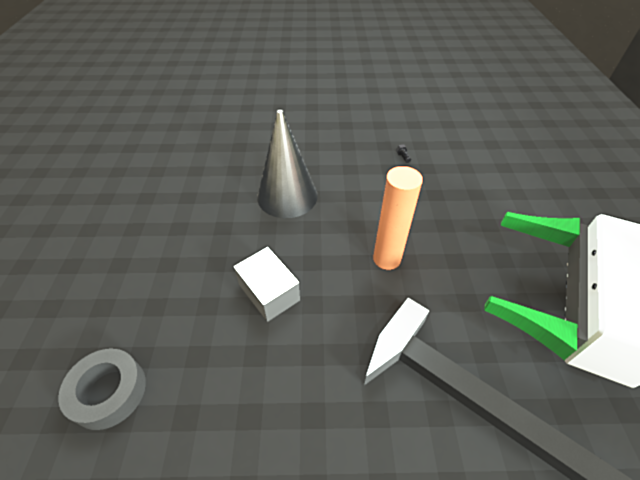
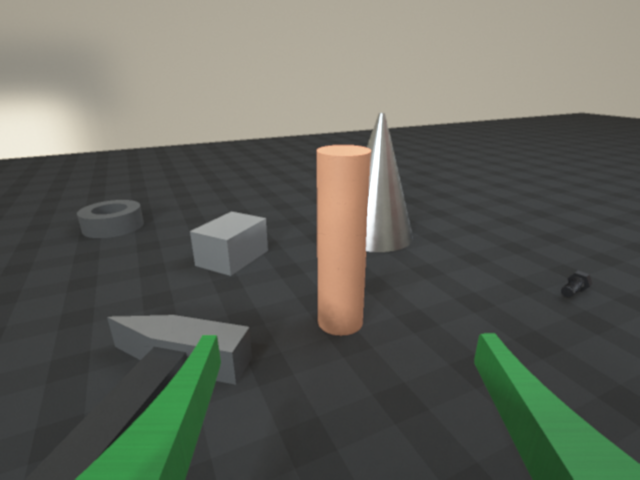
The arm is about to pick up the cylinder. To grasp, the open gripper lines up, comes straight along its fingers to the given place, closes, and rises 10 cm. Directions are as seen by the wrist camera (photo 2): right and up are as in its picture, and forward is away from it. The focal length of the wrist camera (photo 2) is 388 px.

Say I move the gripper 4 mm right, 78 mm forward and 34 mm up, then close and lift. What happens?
It's held firmly, and lifts cleanly.

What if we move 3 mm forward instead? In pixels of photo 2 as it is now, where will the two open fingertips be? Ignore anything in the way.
(221, 346) and (473, 345)

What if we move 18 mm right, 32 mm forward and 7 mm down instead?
(278, 343) and (487, 342)

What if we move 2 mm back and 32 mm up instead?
(217, 259) and (479, 257)

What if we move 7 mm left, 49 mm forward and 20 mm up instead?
(230, 278) and (420, 277)
